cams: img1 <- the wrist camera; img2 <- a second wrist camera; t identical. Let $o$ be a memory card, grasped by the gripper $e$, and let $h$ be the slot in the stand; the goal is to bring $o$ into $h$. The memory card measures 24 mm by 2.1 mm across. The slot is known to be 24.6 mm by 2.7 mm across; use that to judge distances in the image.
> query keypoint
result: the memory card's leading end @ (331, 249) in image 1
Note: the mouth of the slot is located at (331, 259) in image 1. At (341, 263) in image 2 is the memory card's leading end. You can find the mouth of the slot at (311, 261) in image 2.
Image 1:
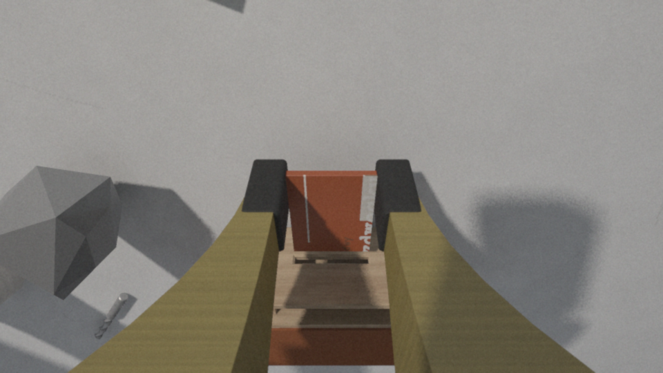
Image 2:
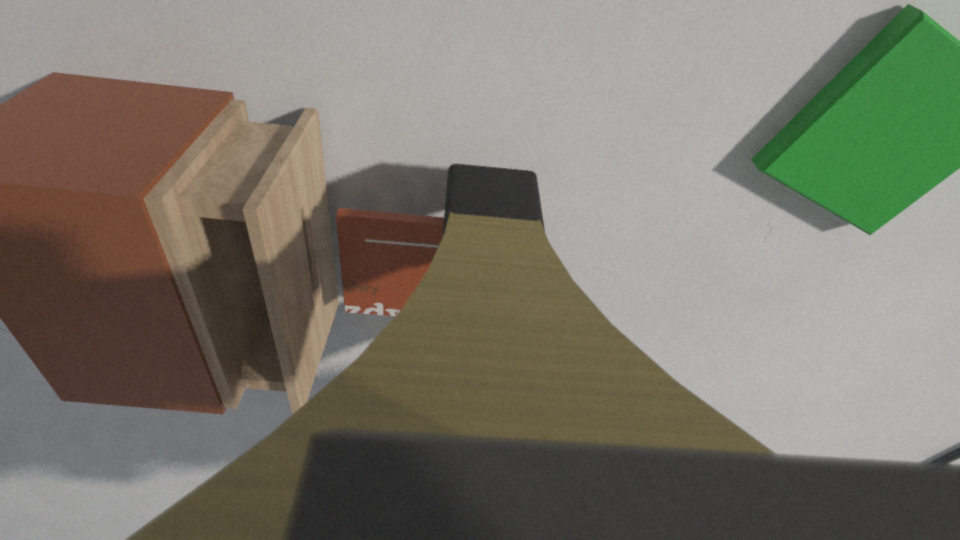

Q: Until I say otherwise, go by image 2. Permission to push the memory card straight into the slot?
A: Yes. It's lined up and straight, so guide it straight in.
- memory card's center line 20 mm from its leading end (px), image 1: (331, 205)
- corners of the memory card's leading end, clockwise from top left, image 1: (294, 246), (368, 246), (369, 251), (293, 251)
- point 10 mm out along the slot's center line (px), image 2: (366, 266)
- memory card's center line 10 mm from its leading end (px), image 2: (395, 268)
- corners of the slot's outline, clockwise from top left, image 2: (306, 202), (320, 302), (316, 311), (301, 211)
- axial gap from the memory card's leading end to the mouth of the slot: 5 mm
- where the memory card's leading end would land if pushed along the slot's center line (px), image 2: (312, 261)
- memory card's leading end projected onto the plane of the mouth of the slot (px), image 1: (331, 258)
